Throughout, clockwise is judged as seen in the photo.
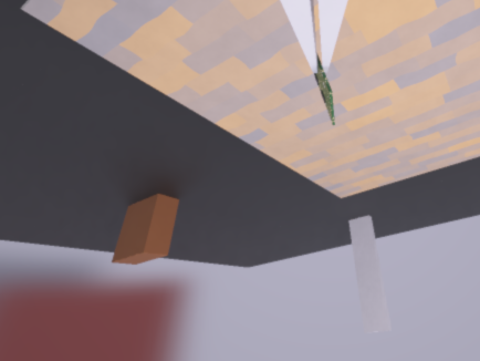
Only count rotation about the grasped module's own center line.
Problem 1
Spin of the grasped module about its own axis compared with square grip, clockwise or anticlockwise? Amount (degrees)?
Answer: Anticlockwise, 19 degrees

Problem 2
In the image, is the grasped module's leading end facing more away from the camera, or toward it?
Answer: Away
